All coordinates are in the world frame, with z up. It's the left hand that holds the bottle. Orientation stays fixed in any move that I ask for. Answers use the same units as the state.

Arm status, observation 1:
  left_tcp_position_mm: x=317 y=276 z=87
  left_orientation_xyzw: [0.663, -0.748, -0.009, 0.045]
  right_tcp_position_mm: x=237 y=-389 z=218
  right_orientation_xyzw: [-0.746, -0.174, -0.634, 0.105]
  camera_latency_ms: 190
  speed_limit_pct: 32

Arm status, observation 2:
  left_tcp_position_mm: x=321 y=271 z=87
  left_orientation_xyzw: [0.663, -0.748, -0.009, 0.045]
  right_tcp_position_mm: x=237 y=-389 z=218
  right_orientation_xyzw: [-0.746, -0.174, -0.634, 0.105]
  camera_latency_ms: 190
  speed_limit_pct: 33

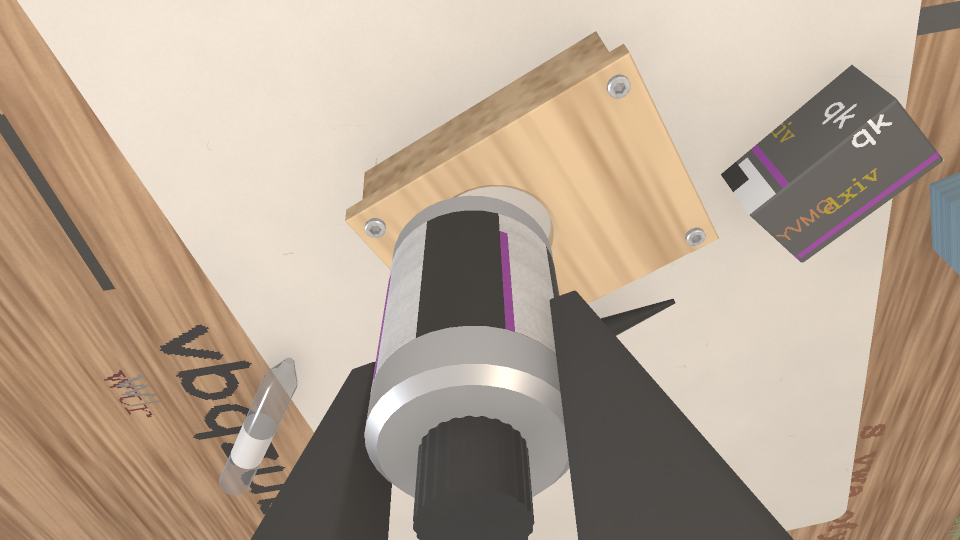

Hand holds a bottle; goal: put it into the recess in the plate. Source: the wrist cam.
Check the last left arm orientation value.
[0.663, -0.748, -0.009, 0.045]
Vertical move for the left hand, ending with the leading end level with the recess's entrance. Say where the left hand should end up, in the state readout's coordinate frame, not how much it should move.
x=321 y=271 z=52
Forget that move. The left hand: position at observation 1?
x=317 y=276 z=87
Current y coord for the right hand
-389
